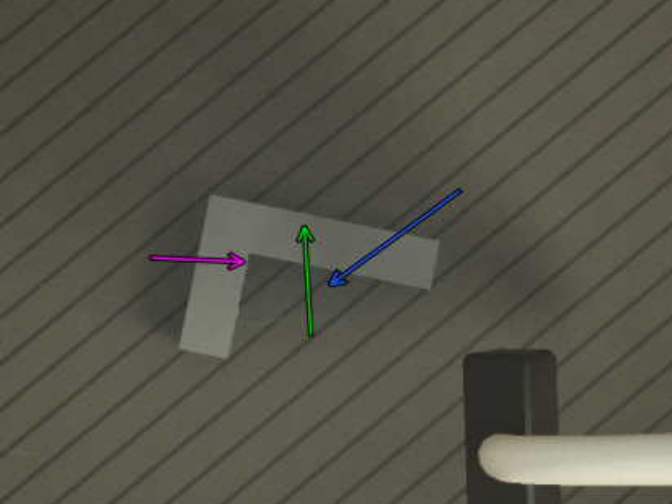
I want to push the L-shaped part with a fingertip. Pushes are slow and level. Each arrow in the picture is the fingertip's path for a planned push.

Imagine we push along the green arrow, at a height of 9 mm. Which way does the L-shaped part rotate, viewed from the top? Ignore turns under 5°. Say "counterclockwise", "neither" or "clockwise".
counterclockwise
